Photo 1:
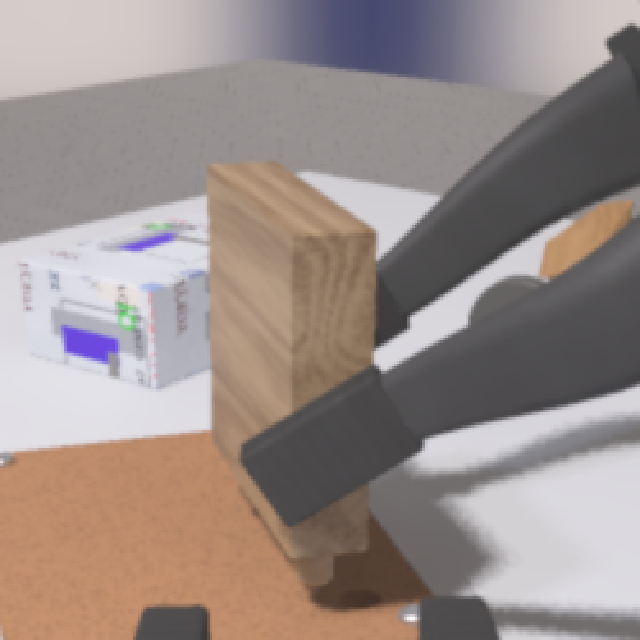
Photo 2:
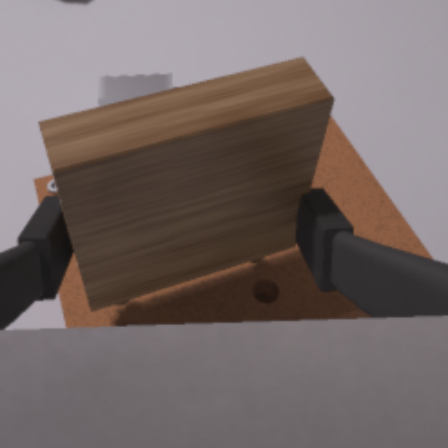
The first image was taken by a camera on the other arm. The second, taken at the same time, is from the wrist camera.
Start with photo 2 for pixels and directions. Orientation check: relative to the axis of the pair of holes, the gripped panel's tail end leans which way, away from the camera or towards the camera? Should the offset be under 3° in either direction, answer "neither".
neither
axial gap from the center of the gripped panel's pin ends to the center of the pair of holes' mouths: 4.6 mm
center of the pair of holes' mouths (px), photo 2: (199, 311)
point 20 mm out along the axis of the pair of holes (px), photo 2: (199, 266)
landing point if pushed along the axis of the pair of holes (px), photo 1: (283, 559)
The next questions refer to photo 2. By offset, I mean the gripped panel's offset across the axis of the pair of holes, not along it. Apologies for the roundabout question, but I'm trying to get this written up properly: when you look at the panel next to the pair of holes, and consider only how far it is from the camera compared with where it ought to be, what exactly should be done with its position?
Move it closer to the camera
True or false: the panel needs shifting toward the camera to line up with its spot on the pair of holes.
True
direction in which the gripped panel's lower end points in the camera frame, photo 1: [-0.01, 0.89, 0.45]
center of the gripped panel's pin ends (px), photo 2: (187, 274)
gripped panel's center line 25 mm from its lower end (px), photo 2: (188, 212)
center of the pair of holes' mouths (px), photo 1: (329, 553)
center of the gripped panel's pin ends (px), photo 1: (283, 534)
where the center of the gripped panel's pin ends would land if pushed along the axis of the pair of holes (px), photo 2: (188, 284)
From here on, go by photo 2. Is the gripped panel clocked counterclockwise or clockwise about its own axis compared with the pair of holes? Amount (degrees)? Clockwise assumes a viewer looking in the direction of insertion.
1° counterclockwise
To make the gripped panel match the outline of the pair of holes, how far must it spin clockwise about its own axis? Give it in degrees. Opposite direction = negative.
1
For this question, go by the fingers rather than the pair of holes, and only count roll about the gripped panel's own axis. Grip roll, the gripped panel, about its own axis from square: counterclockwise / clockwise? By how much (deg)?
18° counterclockwise
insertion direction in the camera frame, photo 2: [0.02, 0.64, 0.77]
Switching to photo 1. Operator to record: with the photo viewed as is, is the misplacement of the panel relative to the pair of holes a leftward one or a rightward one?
Leftward
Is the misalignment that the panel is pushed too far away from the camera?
No
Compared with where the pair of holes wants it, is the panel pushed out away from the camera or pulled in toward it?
Pulled in
